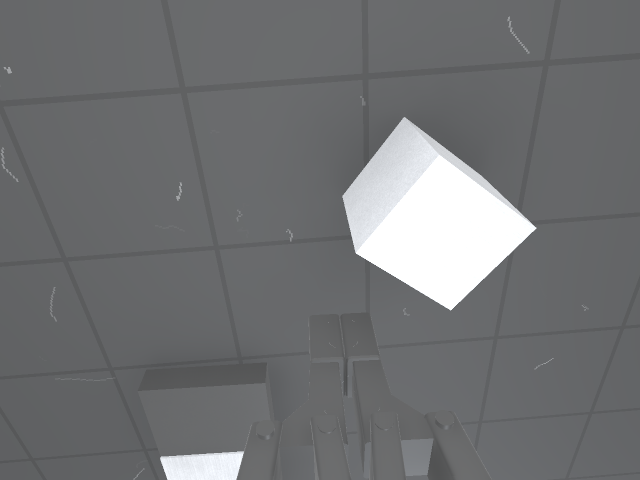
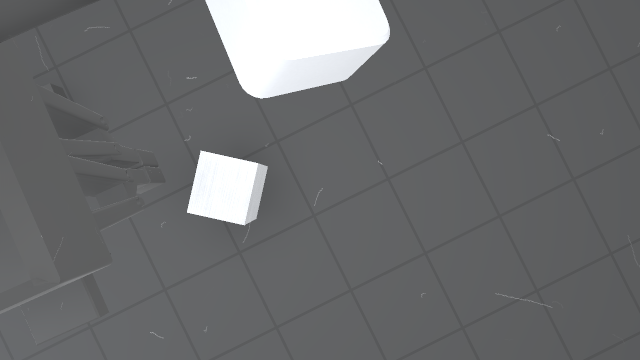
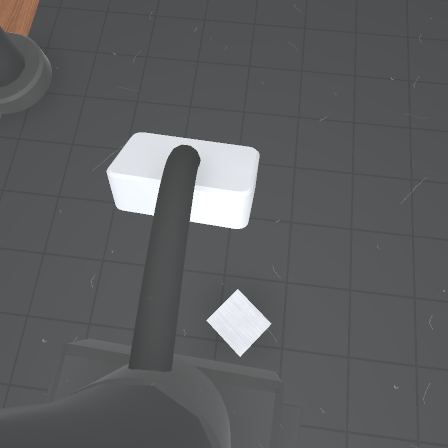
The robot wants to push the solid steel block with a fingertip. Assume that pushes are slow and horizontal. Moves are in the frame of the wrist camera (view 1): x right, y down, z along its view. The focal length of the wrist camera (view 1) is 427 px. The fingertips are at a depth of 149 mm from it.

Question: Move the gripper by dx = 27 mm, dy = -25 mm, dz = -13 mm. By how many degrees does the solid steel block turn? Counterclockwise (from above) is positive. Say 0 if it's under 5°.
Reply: 28
